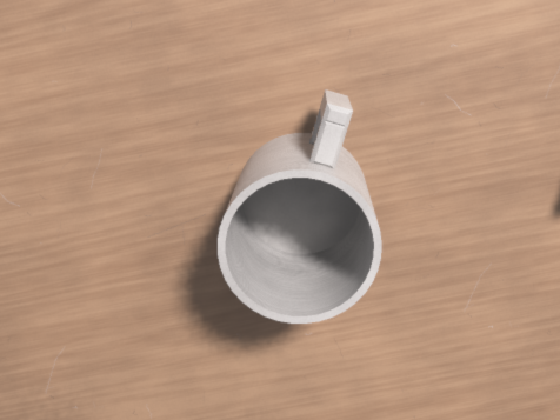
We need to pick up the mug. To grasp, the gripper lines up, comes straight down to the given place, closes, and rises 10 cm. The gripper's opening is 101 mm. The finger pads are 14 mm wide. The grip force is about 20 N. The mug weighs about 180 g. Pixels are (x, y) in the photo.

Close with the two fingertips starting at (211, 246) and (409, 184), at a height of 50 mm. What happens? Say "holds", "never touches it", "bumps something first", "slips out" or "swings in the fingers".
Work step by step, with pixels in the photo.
Way in: clear.
The fingers overlap it by 28 mm from their tips.
Width at the pads: 73 mm
Once gripped, the pads press on it head-on.
Weight: about 180 g
Center of mass: (304, 204), 2 mm horizontally from the middle of where it's gripped
The pads can hold that.
Answer: holds
